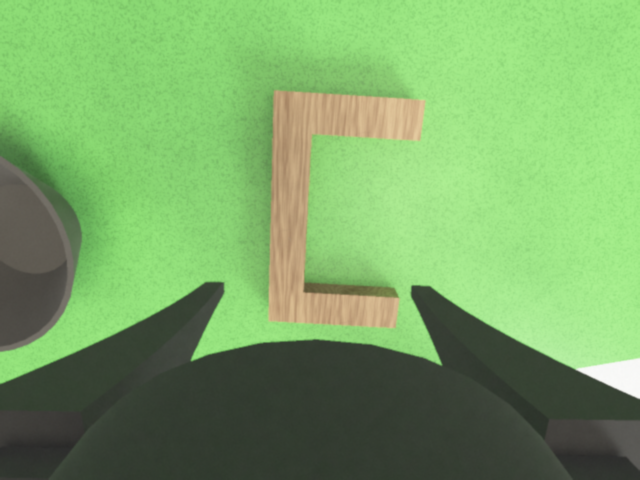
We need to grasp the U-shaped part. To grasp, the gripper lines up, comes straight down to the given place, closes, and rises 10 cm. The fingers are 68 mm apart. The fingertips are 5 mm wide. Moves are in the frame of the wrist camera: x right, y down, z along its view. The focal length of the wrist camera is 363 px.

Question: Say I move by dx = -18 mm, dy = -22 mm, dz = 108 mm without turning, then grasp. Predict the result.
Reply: It's held firmly, and lifts cleanly.

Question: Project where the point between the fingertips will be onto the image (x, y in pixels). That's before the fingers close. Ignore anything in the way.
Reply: [292, 233]

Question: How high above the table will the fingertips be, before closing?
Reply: 7 mm

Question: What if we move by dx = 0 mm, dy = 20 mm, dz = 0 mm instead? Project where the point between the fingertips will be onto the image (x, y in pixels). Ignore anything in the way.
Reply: [318, 343]

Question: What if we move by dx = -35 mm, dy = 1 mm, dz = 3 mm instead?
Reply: [224, 291]

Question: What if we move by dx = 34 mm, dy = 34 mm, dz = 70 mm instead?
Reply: [378, 333]

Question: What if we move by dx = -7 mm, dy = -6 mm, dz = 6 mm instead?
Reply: [299, 269]
